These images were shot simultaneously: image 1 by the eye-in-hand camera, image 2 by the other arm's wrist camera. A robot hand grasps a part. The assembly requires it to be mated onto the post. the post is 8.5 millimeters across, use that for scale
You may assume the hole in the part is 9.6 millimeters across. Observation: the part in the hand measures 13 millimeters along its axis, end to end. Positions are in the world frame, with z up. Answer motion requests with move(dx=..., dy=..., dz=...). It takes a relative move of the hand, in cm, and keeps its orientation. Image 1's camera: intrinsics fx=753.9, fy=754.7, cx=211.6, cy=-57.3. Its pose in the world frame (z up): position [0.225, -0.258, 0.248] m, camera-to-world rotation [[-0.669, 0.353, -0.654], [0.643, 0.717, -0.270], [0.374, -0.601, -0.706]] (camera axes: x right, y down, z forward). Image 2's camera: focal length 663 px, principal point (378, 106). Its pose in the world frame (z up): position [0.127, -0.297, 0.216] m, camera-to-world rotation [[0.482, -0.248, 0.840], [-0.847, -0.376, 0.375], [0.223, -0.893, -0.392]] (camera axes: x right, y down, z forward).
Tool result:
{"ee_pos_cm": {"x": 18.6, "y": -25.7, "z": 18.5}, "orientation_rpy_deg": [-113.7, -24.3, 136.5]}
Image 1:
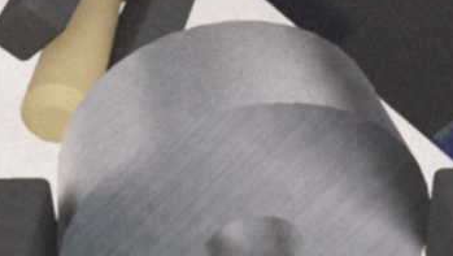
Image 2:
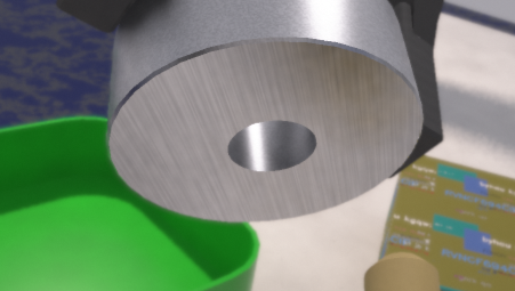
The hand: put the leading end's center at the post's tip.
move(dx=0.7, dy=-1.5, dz=-1.1)
